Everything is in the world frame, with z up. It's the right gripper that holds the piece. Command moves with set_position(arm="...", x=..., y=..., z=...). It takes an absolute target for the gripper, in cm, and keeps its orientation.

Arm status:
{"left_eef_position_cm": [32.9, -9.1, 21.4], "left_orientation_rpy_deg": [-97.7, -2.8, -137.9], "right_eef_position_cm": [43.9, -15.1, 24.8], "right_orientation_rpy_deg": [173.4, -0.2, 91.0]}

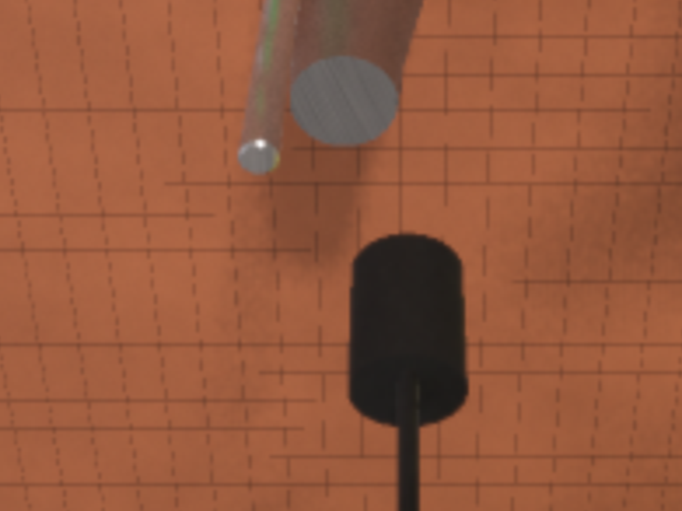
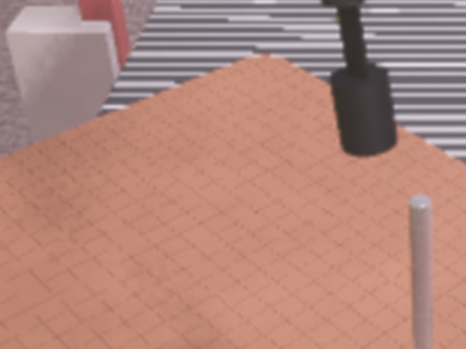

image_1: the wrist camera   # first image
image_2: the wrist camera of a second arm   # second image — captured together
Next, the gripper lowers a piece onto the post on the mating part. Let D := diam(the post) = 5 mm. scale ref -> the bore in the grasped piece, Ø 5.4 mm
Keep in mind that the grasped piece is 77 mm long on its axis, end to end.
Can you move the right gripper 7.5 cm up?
set_position(arm="right", x=43.9, y=-15.1, z=32.3)
